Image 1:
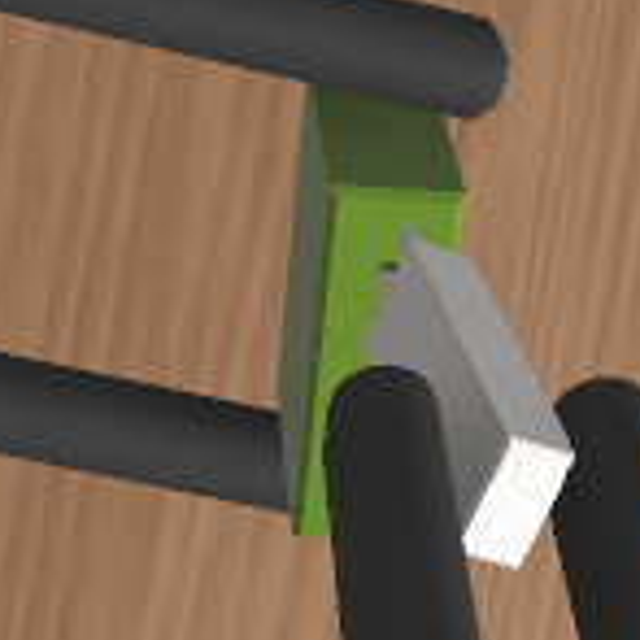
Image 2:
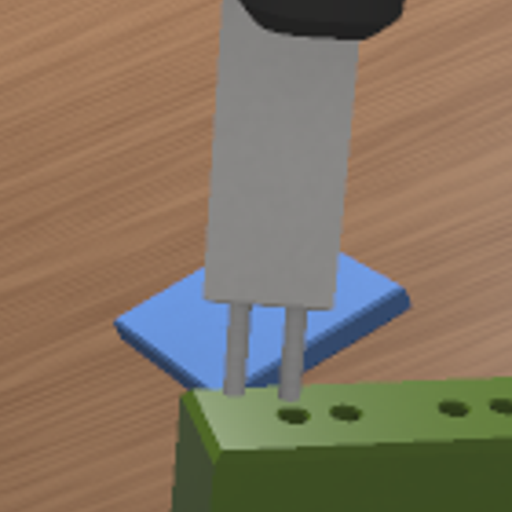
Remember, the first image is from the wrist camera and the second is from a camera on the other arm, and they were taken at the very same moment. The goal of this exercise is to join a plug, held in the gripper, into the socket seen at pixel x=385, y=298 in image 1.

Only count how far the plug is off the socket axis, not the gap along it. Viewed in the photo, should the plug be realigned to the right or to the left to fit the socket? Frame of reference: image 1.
Left
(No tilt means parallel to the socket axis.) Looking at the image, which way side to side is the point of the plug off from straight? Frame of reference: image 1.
Left
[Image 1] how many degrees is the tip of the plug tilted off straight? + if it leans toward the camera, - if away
+3°
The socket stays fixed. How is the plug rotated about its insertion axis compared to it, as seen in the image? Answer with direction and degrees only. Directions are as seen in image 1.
clockwise 18 degrees
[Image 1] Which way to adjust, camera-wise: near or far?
Far.
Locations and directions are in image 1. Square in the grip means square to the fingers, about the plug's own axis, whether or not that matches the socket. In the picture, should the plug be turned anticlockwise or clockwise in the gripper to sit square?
anticlockwise
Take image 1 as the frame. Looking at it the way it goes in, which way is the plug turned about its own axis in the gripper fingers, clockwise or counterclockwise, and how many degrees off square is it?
18° clockwise
